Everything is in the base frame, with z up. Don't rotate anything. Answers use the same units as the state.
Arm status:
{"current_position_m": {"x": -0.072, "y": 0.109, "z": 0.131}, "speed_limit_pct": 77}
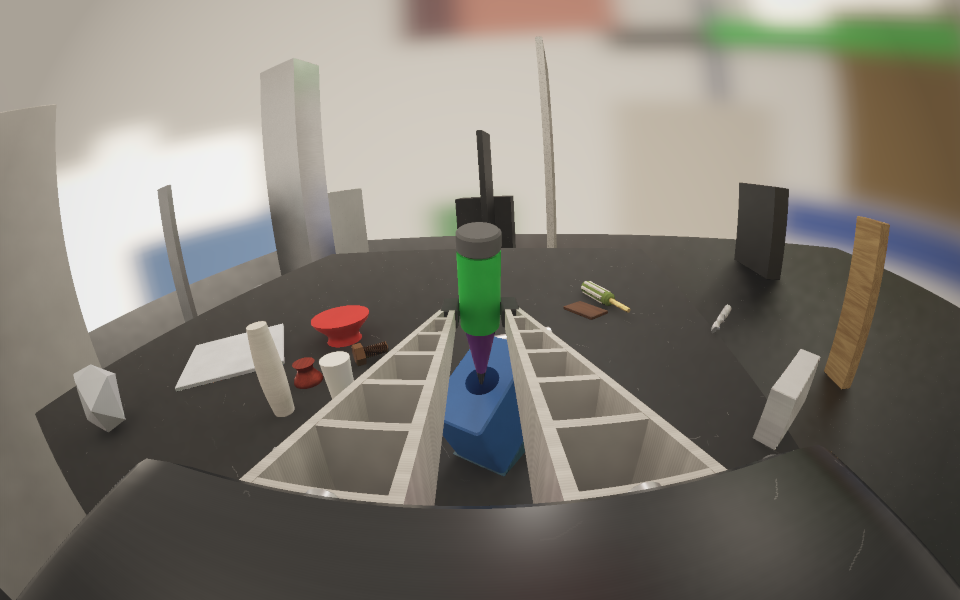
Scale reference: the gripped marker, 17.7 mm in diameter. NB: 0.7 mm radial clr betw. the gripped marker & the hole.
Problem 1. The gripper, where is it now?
{"x": -0.072, "y": 0.109, "z": 0.131}
